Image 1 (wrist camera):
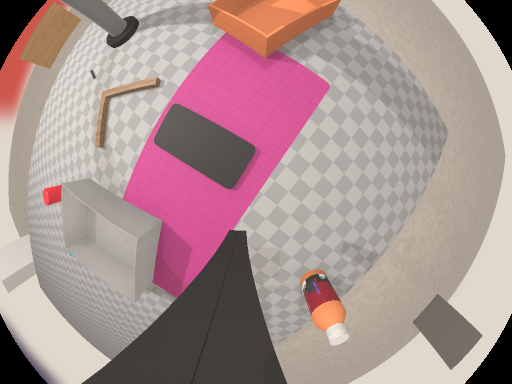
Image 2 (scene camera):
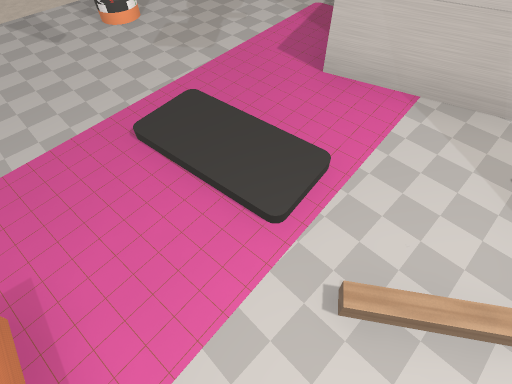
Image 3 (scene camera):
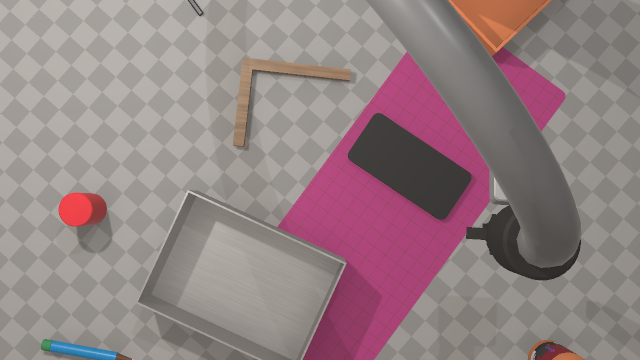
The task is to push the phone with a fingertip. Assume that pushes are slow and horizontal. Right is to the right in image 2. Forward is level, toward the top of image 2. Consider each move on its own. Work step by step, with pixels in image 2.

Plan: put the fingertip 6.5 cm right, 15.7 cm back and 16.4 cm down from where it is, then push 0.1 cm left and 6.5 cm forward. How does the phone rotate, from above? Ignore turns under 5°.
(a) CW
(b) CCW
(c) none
Center of mass: [226, 144]
Path: [222, 213] to [226, 148]
The line of the push goes through the center of mass.
The fingertip meets that side 39° from head-on, so it slides along it, and the force ends up right of the center of mass.
That turns it counterclockwise.
Answer: b

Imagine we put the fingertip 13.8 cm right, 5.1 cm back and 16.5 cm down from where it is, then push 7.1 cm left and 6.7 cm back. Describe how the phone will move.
Center of mass: [226, 144]
Path: [310, 116] to [228, 173]
Looking along the push, its line passes 2.5 cm left of the center of mass.
Pushing on the left turns it clockwise.
Answer: It slides, and turns clockwise by about 35° (seen from above).

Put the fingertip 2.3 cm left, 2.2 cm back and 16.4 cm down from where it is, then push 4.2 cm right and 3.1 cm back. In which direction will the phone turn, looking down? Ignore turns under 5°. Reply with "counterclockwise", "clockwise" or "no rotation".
Center of mass: [226, 144]
Path: [141, 100] to [180, 119]
Looking along the push, its line passes 0.1 cm left of the center of mass.
That leaves almost no lever to turn it.
Answer: no rotation
